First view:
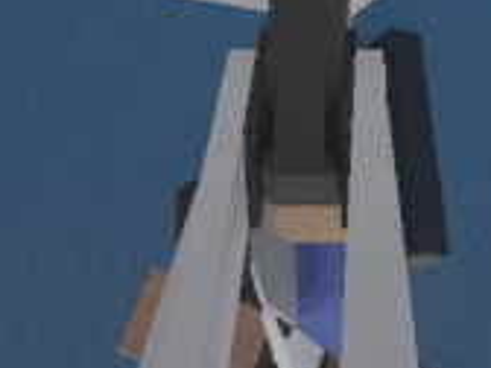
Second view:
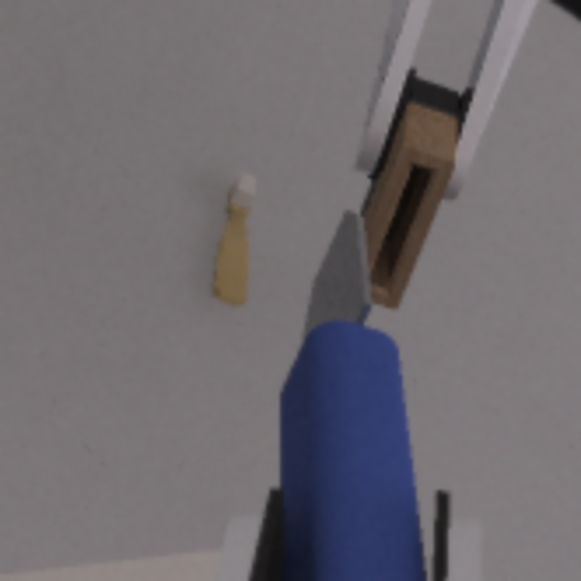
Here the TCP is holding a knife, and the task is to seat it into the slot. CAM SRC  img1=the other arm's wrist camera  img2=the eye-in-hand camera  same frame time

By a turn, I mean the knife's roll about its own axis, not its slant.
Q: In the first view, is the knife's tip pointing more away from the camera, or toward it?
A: Toward
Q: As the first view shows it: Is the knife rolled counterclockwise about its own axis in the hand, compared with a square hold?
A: Yes
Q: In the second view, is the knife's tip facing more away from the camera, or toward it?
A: Away
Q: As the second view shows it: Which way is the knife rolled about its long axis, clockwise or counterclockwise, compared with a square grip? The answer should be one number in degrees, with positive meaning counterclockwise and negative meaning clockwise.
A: -22
